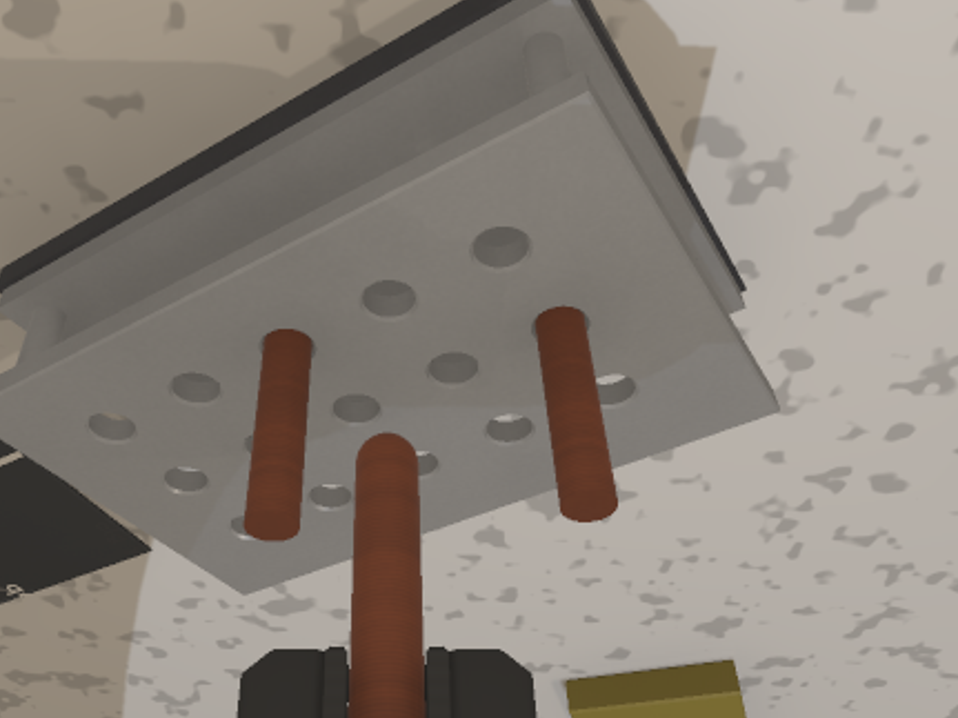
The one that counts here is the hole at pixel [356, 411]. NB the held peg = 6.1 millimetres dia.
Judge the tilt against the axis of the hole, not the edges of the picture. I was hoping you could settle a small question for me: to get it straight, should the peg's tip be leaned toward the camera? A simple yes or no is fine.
Yes
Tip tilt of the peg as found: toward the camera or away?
As found, the tip is tilted 4° away from the camera.
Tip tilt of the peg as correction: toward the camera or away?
As correction, the tip should be tilted 4° toward the camera.
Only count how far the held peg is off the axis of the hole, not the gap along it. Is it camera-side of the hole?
Yes.
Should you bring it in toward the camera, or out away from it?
Out away from it
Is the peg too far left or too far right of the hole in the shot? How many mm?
Right, 3.6 mm
